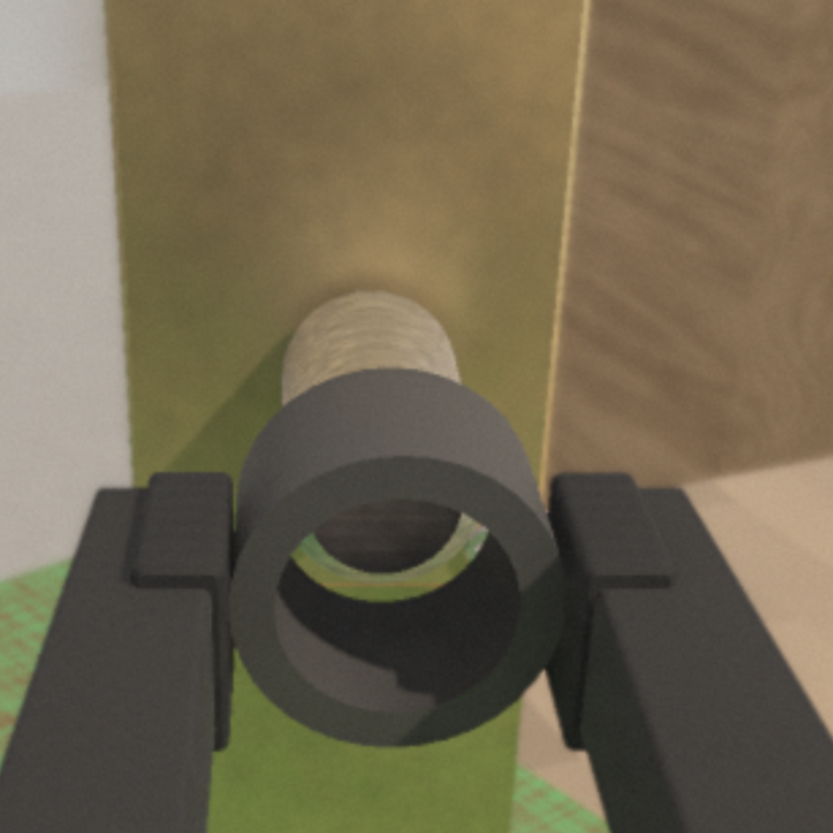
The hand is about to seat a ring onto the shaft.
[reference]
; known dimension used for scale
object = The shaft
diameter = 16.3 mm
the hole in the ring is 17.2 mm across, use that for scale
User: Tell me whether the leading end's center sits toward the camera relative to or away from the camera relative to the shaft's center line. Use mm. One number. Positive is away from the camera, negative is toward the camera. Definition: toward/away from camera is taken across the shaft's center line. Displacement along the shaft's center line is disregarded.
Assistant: 0.0
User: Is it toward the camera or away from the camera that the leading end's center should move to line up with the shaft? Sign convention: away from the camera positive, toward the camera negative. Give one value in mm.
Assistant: 0.0
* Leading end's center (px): (384, 506)
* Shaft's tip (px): (384, 505)
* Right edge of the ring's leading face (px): (533, 488)
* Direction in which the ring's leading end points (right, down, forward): [0.00, -0.51, 0.86]
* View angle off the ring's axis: 26.6°
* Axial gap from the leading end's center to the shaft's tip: 0.2 mm
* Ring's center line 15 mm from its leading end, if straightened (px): (396, 602)
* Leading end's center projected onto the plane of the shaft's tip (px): (384, 506)
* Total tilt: 0.0°
